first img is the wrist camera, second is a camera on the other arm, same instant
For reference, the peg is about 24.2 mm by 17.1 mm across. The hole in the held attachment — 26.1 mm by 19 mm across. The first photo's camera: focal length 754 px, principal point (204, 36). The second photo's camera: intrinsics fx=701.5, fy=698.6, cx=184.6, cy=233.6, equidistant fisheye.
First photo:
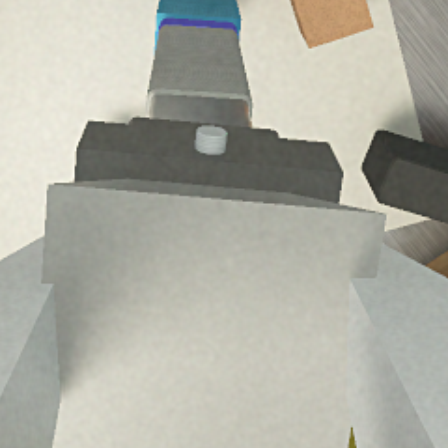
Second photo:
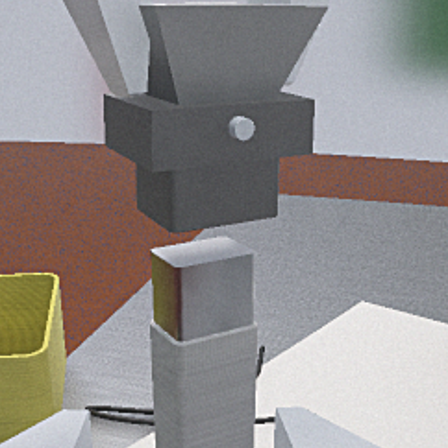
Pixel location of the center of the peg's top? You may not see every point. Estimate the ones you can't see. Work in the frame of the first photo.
(198, 164)
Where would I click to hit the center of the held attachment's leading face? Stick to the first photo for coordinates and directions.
(198, 177)
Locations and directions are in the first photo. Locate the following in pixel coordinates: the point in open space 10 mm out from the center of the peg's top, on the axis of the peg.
(198, 183)
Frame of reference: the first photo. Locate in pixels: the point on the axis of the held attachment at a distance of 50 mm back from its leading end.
(202, 317)
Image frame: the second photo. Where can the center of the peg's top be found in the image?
(202, 251)
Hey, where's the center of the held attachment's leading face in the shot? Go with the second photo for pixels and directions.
(206, 212)
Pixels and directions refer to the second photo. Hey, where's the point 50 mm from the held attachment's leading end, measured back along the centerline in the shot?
(206, 20)
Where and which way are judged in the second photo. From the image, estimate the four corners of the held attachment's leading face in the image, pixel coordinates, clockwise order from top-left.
(134, 208), (235, 194), (280, 217), (171, 234)
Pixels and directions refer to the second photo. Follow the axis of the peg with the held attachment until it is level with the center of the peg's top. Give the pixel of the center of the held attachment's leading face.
(206, 253)
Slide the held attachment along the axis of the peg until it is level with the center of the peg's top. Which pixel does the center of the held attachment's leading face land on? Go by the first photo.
(198, 154)
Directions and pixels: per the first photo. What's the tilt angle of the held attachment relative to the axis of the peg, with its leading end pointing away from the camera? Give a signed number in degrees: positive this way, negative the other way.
2.0
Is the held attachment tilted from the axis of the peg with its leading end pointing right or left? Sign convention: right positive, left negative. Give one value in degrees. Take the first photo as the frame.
-0.3
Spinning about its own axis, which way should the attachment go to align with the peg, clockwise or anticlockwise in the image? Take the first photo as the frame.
It should go anticlockwise.
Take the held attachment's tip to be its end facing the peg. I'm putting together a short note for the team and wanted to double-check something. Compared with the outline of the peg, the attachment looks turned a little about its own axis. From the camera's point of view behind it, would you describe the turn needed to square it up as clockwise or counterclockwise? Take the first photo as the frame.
Counterclockwise
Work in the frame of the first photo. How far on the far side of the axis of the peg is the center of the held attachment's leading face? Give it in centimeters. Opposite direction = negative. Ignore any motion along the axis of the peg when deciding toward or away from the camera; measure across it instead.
-0.22
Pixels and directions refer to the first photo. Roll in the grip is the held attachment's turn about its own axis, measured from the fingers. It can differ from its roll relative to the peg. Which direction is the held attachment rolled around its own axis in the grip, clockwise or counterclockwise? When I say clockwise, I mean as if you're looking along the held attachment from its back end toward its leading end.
clockwise
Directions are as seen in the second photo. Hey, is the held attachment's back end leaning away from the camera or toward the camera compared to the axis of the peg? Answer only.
toward
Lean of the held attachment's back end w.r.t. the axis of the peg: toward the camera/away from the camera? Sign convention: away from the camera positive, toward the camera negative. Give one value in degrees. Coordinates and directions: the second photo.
-1.8
